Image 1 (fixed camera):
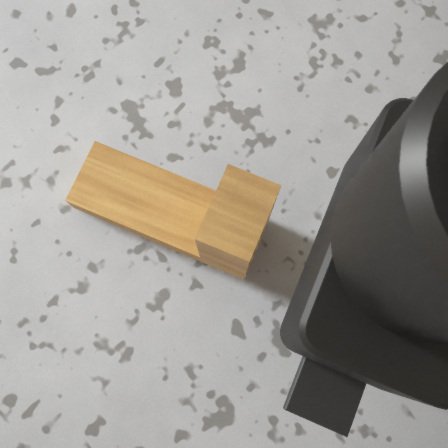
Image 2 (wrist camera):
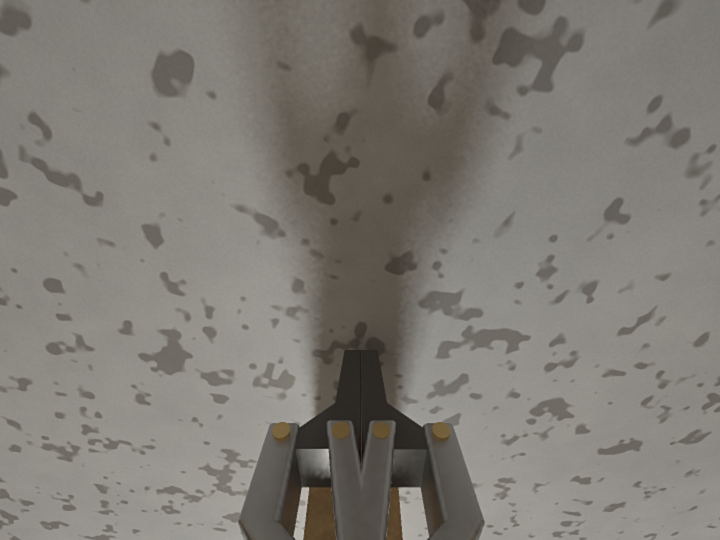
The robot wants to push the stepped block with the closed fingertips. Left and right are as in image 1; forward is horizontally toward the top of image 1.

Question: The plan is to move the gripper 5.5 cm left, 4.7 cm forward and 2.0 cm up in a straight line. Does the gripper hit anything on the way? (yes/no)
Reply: yes
